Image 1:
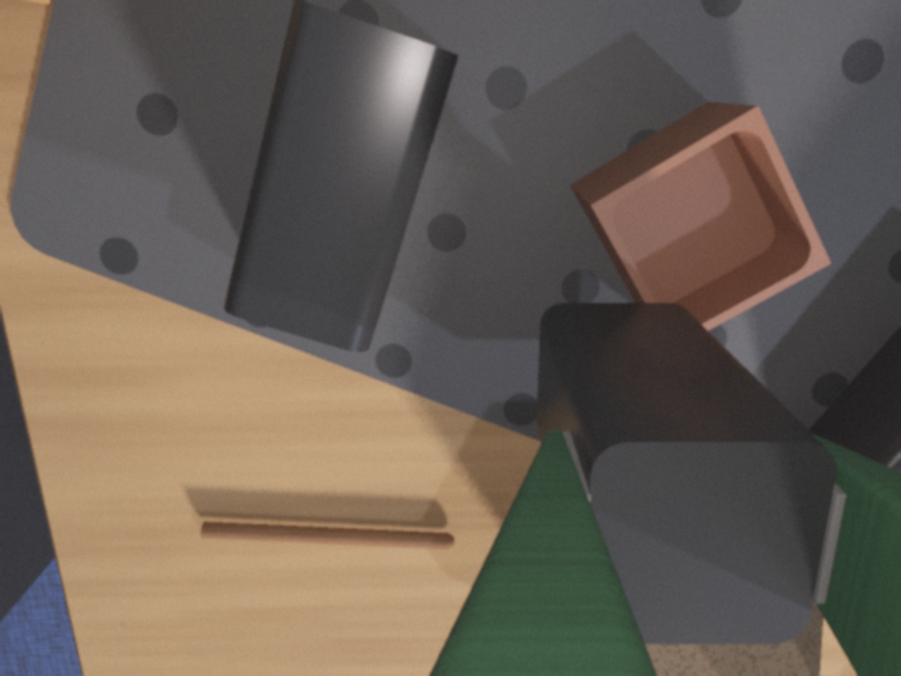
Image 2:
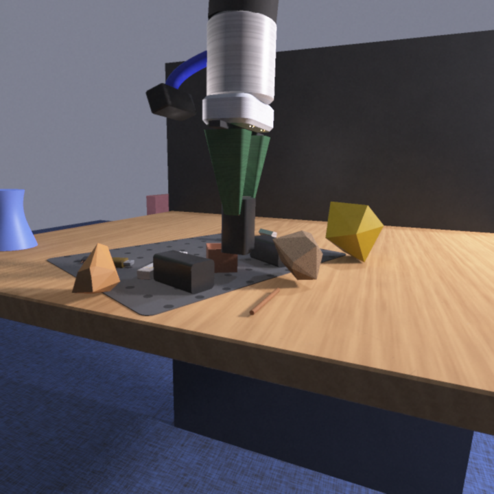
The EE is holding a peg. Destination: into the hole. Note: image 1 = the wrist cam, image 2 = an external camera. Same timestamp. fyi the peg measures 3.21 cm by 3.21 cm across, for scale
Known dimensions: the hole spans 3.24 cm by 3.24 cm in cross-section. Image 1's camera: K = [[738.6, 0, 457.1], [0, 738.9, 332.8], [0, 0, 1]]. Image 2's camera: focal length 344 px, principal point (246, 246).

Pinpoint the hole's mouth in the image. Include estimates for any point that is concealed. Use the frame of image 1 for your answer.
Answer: (712, 234)

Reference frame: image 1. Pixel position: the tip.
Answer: (612, 374)

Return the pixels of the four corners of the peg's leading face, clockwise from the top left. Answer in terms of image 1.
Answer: (540, 302), (694, 302), (679, 440), (535, 440)

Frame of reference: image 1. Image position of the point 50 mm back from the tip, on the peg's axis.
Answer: (677, 498)

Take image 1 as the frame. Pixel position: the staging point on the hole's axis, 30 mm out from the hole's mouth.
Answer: (772, 270)

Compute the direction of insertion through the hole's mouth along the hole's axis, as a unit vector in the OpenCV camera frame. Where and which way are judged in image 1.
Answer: [0.00, -0.32, 0.95]

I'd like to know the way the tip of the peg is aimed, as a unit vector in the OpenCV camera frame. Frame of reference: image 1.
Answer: [0.00, -0.32, 0.95]

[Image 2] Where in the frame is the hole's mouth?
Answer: (221, 245)

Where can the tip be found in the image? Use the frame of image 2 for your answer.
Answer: (237, 251)

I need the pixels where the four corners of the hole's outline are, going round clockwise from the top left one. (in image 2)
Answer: (207, 243), (232, 243), (236, 248), (209, 248)

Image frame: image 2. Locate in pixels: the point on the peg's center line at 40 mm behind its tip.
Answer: (238, 217)

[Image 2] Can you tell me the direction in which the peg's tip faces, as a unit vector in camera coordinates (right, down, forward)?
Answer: [-0.02, 0.98, 0.21]

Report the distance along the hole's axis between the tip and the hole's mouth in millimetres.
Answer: 0.1 mm

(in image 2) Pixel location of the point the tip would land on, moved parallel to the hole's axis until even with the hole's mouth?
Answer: (237, 251)

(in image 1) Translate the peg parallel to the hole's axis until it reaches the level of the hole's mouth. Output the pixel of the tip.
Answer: (612, 373)

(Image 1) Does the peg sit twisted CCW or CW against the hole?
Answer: It sits twisted 32° CW.

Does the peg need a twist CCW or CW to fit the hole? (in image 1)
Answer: It needs a 32° twist CCW.

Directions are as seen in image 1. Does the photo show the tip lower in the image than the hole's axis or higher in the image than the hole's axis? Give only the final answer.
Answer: Lower

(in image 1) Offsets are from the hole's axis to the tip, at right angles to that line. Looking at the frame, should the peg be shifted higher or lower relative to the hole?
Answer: Higher

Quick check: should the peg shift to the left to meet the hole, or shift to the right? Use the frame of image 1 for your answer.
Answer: It should shift to the right.

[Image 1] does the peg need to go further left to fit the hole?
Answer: no

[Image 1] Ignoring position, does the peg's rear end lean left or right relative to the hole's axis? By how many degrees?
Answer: 0°
